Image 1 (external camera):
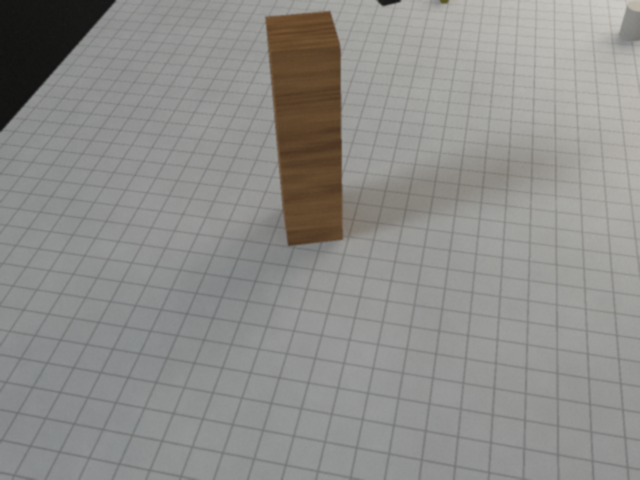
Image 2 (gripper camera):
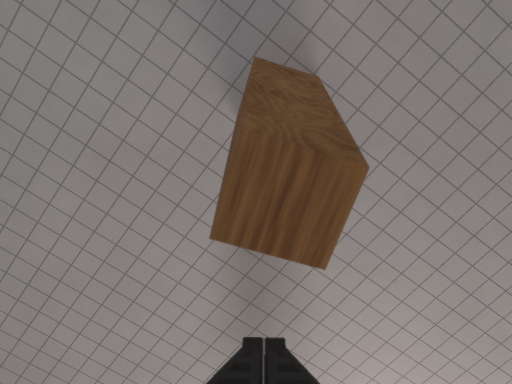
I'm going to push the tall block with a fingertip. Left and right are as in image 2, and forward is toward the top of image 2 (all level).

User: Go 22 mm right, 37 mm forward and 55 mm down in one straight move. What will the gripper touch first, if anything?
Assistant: The tall block
